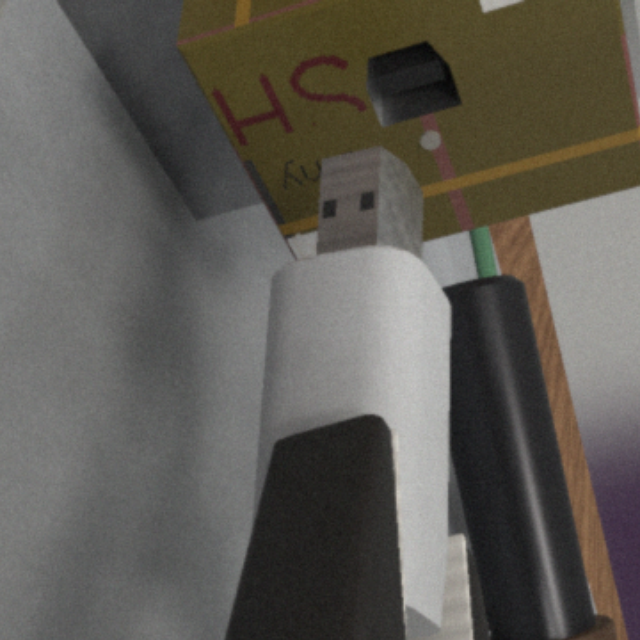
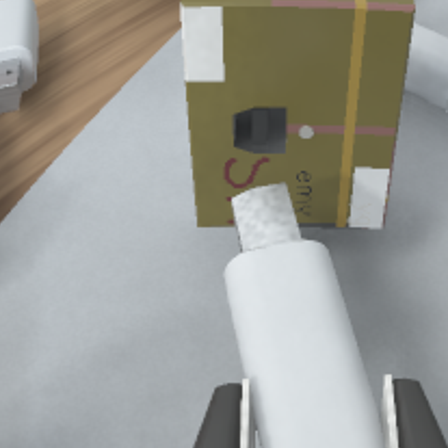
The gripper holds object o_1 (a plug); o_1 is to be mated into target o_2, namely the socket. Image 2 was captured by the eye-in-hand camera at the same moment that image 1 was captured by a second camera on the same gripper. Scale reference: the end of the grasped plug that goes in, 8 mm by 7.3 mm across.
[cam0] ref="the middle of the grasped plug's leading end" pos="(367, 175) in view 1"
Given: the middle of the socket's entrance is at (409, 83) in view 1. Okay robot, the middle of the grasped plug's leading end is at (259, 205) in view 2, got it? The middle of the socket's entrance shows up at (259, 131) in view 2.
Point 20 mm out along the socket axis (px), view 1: (415, 227)
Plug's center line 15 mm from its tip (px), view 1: (361, 321)
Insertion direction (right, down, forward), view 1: [-0.04, -0.83, 0.56]
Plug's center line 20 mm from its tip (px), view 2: (290, 327)
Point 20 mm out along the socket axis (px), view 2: (254, 226)
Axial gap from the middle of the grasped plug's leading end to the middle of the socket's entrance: 11.2 mm
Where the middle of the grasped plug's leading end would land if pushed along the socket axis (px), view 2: (261, 155)
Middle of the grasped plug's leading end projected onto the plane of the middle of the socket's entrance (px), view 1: (367, 99)
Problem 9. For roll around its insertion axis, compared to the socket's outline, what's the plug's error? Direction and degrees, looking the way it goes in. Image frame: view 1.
Counterclockwise 3°
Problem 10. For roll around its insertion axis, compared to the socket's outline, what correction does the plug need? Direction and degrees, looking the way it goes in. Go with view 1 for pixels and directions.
Clockwise 3°
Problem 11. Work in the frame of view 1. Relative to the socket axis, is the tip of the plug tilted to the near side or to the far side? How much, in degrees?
14° to the near side
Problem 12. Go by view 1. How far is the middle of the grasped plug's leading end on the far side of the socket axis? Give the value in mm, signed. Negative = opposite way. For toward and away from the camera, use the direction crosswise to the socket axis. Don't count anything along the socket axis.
+1.6
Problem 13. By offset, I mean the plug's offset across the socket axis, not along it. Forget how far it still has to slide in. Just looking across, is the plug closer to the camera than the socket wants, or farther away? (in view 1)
farther away
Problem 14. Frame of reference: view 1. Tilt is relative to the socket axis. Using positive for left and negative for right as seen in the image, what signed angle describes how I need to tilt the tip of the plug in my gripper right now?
3°
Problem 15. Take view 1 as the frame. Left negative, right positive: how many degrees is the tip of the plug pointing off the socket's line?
3°
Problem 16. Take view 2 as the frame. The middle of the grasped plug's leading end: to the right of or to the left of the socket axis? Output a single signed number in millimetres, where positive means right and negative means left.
+0.5
